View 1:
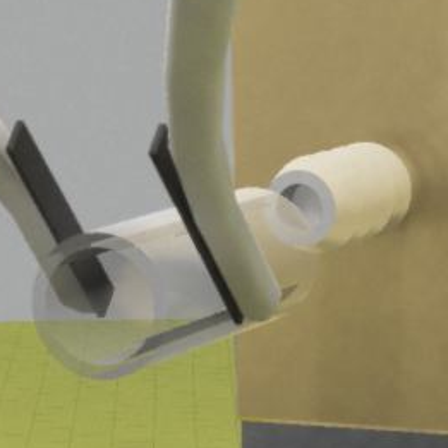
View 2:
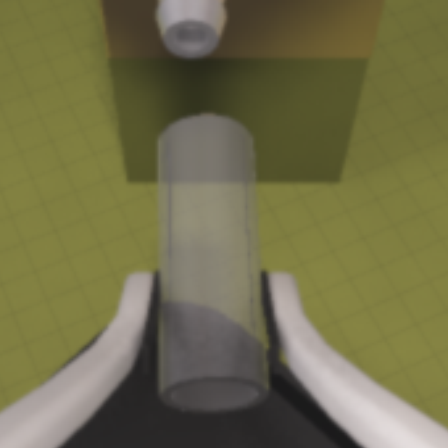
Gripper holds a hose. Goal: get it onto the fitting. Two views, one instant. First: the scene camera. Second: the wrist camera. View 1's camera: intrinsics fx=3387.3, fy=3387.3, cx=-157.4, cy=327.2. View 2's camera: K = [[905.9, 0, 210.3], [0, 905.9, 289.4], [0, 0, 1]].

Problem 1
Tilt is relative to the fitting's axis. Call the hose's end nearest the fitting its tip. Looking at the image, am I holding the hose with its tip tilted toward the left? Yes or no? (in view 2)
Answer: Yes
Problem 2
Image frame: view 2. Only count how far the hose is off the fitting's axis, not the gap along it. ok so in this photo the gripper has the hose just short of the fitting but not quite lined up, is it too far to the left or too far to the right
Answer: too far to the right
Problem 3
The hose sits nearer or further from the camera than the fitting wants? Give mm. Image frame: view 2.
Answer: Further, 3 mm.
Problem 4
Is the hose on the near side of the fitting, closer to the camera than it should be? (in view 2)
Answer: No
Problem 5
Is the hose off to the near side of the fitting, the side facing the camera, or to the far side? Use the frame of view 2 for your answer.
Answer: far
